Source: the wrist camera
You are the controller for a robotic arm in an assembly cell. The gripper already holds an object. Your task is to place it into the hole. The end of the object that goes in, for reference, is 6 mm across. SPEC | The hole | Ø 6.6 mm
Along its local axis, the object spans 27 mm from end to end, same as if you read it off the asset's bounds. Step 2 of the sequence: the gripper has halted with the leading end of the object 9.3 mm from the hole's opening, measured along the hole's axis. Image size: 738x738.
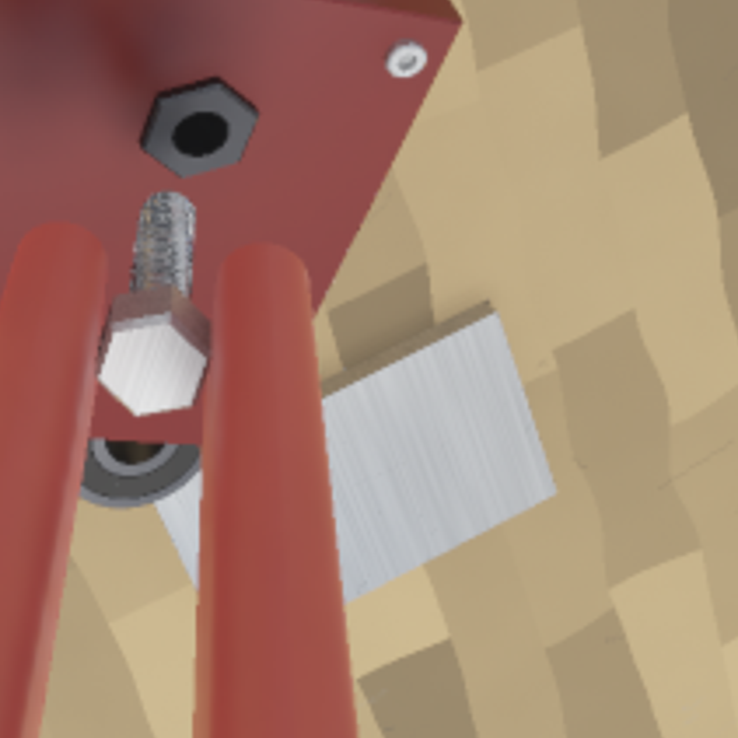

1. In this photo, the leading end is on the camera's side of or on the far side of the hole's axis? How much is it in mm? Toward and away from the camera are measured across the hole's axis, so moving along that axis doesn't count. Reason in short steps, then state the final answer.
Leading end at [167, 214], hole at [201, 134]
Gap along the axis ≈ 9.3 mm
Pushed straight in, it lands at [153, 156]
Its miss has a component of 8.4 px away from the camera
Scale that way ≈ 6.72 px/mm
Offset = 8.4 / 6.72 = 1.2 mm
Answer: Far side, 1.2 mm
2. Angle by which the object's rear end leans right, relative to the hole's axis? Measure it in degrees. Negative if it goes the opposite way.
-9
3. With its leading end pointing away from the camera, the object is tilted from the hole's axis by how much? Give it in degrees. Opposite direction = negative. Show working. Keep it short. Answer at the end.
Leading end at [167, 214]
20 mm back along its center line: [157, 323]
If it were straight, that would be at [204, 367]
The difference has a component of 44.3 px towards the camera
At about 7.32 px/mm, that's 44.3 / 7.32 = 6.1 mm
Its rear end leans asin(6.1 / 20) = 18° that way, so its leading end points away from the camera
Answer: +18
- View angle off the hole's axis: 42 degrees
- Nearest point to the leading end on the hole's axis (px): [217, 192]
